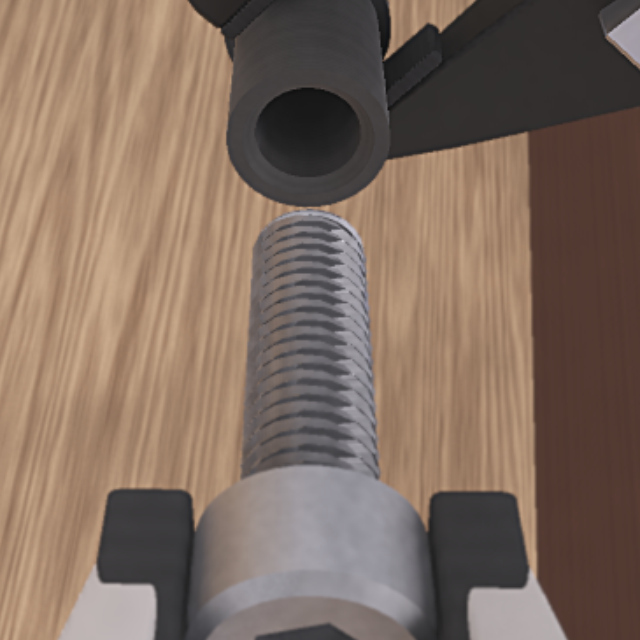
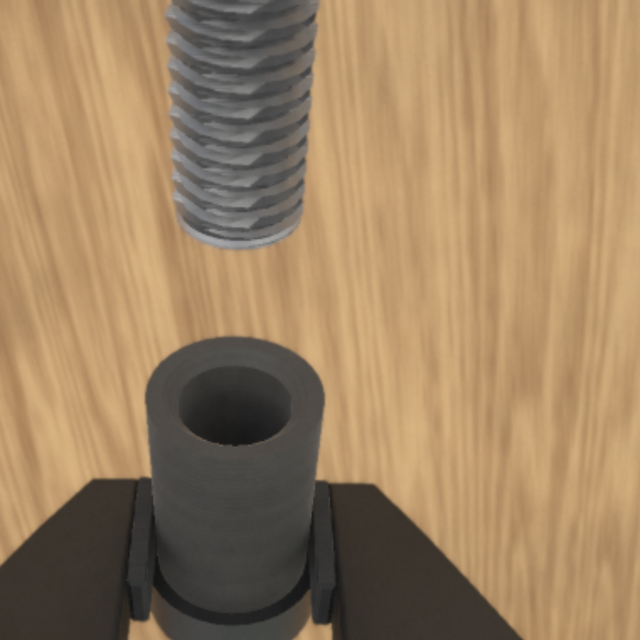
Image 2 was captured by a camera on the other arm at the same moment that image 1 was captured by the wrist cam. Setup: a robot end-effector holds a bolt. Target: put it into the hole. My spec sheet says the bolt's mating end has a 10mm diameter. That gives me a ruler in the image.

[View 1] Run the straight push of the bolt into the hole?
Yes. It's lined up and straight, so push it straight in.
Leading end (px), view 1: (308, 251)
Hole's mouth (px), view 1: (307, 140)
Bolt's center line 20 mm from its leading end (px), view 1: (309, 415)
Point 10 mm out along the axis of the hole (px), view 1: (308, 197)
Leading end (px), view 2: (238, 215)
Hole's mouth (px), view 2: (235, 393)
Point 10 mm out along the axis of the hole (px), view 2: (236, 304)
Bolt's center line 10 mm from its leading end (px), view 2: (240, 84)
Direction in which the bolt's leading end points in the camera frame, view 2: [-0.01, 0.65, 0.76]
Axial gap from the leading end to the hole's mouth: 18.3 mm
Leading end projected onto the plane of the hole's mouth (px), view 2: (235, 393)
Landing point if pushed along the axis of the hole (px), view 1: (307, 140)
